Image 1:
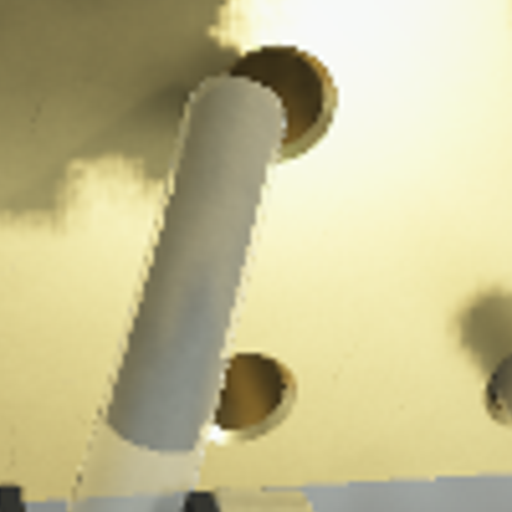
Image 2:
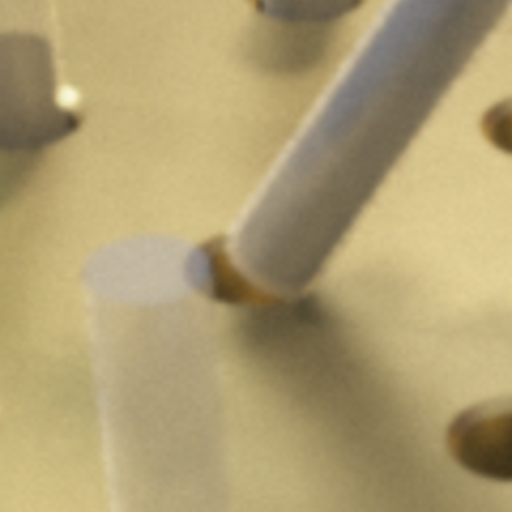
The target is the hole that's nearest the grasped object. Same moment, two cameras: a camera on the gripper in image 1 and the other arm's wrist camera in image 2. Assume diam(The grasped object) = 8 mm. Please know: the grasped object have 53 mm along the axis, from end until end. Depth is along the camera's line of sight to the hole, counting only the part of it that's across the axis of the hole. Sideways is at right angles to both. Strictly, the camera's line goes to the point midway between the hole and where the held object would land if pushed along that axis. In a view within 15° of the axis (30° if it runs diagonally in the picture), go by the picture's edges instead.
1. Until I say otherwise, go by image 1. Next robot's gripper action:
Swing the grasped object's rear end 31.7 degrees right and 13.2 degrees towards the camera, pivoting on its tip. Shift the grasped object 2.4 mm right and 2.9 mm away from the camera. Then guide it straight in.
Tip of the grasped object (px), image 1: (239, 104)
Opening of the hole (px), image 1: (273, 106)
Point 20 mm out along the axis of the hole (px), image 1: (342, 237)
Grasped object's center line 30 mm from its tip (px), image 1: (150, 434)
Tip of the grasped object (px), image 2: (267, 267)
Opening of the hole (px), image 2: (254, 266)
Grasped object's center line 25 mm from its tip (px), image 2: (436, 27)
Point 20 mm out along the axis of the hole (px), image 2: (235, 41)
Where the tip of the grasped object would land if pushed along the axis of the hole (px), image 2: (269, 290)
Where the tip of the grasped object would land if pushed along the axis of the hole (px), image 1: (233, 92)
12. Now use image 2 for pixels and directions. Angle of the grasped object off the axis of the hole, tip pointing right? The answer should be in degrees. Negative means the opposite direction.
-34.0
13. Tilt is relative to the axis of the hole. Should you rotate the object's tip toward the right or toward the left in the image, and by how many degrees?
Toward the right, 34.0°
